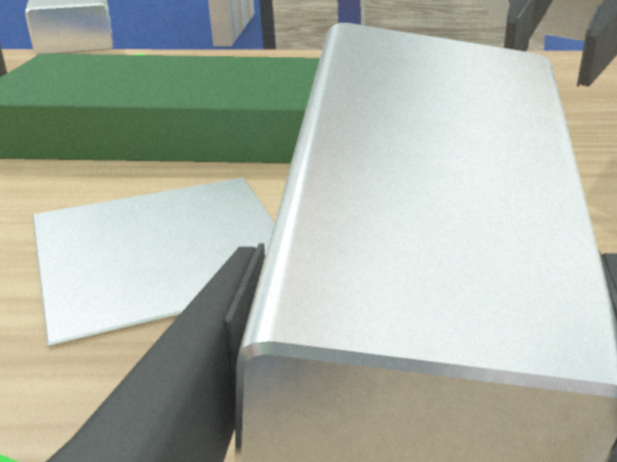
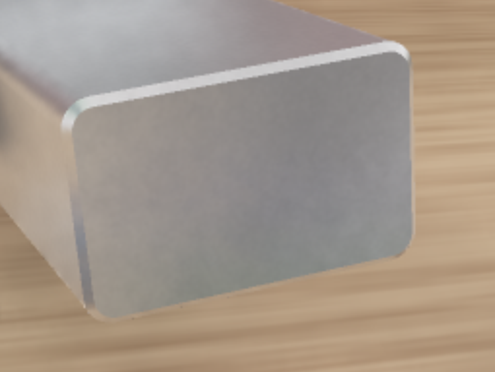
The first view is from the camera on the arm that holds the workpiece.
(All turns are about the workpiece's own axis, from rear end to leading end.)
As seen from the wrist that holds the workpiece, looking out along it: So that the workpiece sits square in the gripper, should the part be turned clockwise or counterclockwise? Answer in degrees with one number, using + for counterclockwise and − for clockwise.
9

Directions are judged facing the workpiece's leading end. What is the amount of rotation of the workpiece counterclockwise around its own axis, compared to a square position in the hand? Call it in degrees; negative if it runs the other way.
9

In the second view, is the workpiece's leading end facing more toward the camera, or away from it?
toward

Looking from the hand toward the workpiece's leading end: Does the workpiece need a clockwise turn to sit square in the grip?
no
